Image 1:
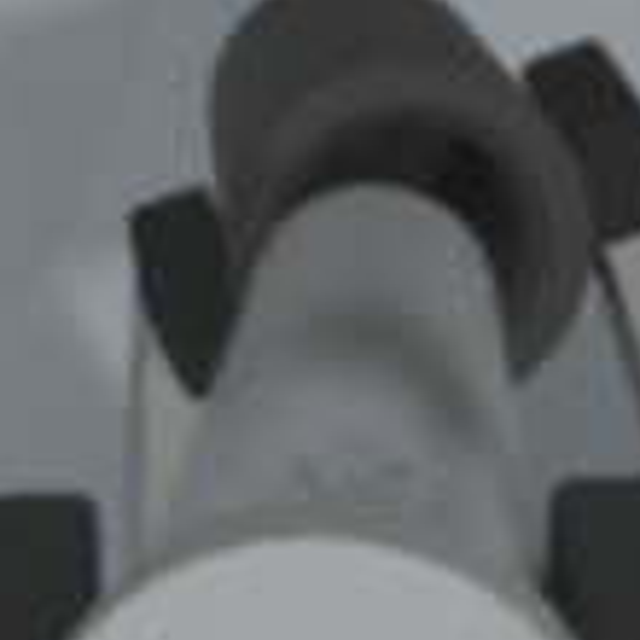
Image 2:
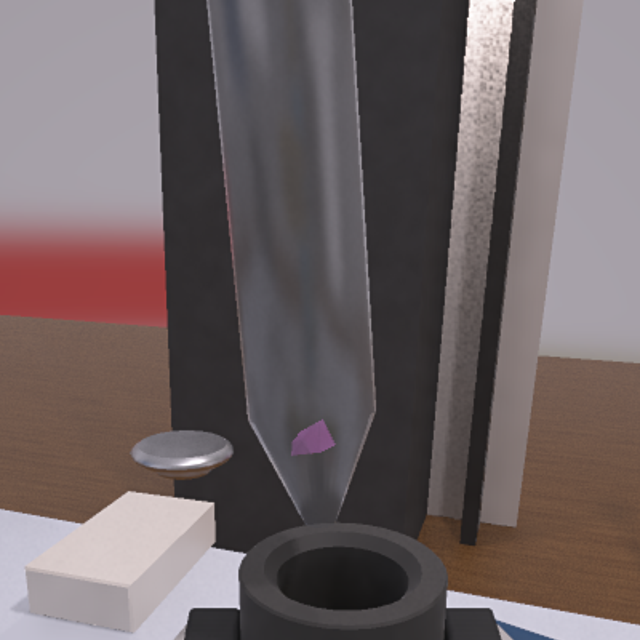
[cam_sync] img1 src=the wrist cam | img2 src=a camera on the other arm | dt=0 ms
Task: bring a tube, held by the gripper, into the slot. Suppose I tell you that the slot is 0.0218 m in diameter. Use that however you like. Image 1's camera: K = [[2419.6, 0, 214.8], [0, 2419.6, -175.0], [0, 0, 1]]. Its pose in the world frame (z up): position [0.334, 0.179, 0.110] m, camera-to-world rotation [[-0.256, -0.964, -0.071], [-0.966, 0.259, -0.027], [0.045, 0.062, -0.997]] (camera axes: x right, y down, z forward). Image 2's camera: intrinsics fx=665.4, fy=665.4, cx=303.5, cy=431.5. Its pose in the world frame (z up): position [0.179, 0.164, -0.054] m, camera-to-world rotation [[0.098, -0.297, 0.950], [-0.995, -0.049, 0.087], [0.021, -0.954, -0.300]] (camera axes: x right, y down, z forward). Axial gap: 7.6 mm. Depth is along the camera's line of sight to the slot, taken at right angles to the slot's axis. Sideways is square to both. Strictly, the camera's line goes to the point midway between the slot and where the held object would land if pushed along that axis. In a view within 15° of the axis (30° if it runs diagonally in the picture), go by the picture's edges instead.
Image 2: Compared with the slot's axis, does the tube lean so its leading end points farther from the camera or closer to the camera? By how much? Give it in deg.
closer, 6°

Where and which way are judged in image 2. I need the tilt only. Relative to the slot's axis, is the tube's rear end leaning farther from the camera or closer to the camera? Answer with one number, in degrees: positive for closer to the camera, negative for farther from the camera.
-6

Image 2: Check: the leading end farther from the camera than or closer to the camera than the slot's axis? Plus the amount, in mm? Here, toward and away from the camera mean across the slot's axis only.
farther, 0.7 mm
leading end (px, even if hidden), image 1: (377, 268)
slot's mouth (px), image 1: (409, 242)
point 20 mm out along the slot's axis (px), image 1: (435, 301)
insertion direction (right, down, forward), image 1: [-0.03, -0.07, 1.00]
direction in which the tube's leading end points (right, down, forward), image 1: [0.08, 0.00, 1.00]
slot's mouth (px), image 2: (342, 566)
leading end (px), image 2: (320, 522)
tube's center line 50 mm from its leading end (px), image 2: (295, 198)
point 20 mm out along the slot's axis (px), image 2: (344, 451)
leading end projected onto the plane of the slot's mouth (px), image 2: (320, 564)
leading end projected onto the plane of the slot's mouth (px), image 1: (369, 247)
